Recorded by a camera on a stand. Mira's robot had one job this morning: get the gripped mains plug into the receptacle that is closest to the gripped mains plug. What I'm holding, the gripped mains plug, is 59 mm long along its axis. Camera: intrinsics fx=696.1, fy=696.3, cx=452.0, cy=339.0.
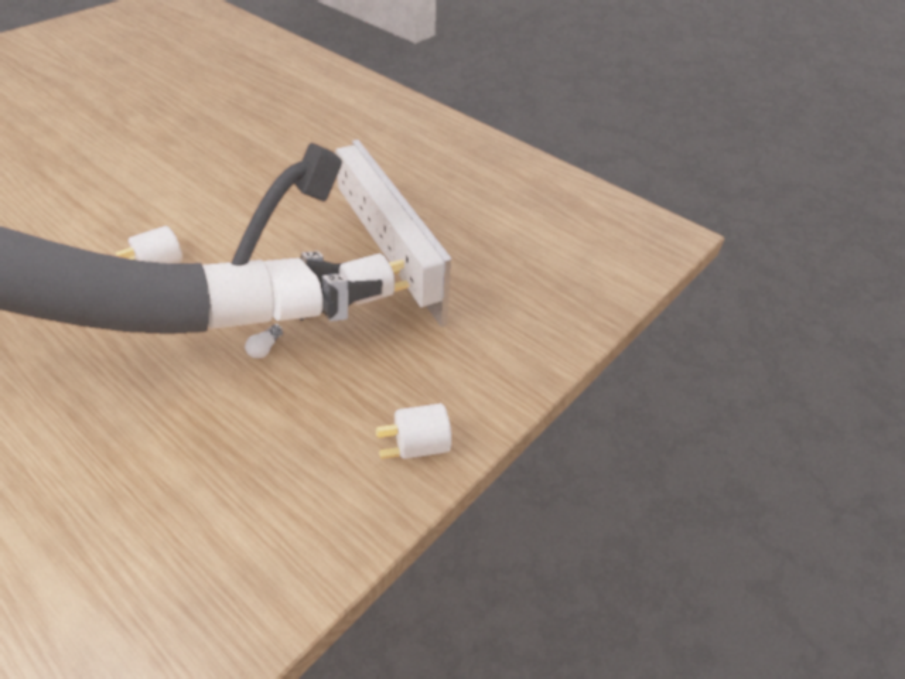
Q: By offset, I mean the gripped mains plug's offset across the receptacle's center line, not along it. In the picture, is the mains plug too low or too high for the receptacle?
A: It's too low in the picture.
